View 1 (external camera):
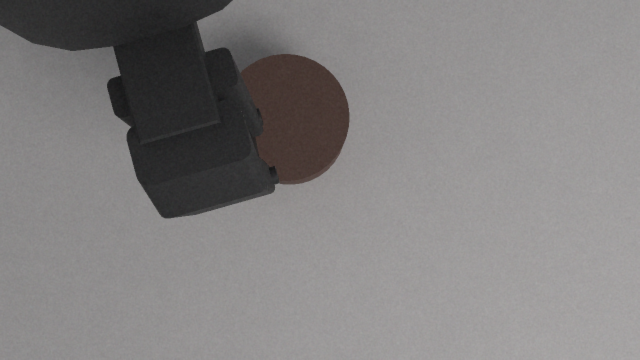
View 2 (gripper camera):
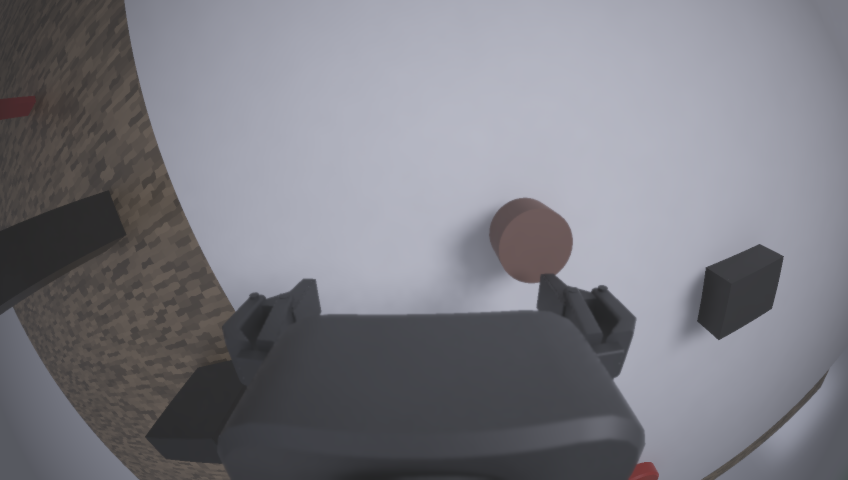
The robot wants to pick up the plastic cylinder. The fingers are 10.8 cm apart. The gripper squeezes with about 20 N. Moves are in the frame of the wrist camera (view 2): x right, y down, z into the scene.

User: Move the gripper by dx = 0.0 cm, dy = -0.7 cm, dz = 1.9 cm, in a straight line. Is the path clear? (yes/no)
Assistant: no

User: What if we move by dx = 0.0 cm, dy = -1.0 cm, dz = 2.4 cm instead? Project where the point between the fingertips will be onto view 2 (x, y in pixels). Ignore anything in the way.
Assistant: (428, 270)

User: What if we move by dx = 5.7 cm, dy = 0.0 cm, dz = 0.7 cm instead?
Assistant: (539, 290)
